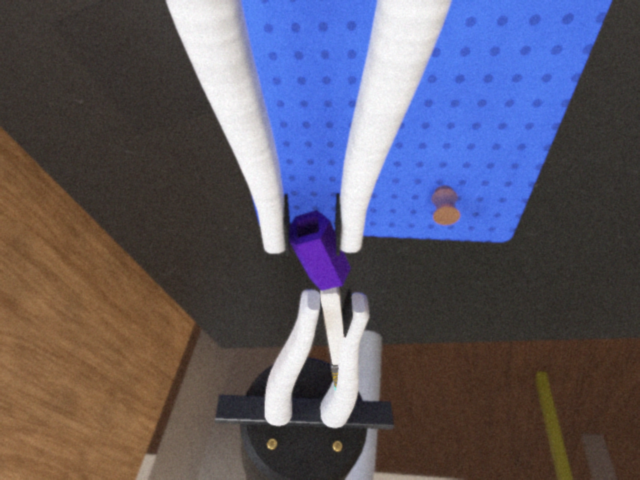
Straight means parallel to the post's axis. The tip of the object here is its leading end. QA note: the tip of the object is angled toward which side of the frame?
Right

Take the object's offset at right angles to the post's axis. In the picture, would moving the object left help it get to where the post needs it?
Yes

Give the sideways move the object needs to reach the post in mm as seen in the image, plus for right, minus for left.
-1.1 mm

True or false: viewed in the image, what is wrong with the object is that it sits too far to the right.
True

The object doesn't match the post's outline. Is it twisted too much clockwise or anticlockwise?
anticlockwise

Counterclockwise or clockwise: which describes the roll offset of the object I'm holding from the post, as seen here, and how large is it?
Counterclockwise, 3°.

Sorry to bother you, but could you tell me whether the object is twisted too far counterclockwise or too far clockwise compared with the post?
Counterclockwise
